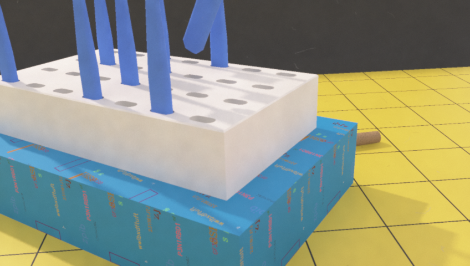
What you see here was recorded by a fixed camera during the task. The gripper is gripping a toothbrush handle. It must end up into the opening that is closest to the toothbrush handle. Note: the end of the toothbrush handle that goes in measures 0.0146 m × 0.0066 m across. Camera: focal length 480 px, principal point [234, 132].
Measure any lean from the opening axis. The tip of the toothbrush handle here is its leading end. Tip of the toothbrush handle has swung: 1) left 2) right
1
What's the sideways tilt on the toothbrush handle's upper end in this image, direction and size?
Right, 22°
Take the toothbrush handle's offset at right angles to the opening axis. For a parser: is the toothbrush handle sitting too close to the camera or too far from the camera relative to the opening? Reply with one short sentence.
It is too close to the camera.
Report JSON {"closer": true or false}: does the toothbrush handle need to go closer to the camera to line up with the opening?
{"closer": false}
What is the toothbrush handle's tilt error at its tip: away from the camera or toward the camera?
The tip is off by 12° away from the camera.
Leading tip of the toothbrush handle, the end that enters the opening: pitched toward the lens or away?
Away
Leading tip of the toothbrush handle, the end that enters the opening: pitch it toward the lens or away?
Toward the lens
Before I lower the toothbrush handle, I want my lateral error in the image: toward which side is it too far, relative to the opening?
The left.
